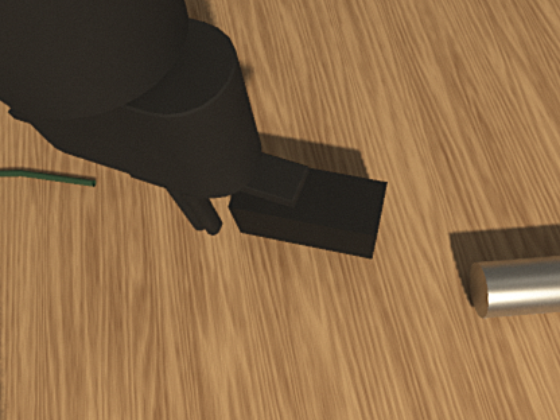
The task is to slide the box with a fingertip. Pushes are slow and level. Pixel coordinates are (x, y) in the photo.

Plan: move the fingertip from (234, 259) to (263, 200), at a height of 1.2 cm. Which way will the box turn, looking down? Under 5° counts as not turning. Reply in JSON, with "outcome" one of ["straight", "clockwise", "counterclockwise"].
{"outcome": "clockwise"}
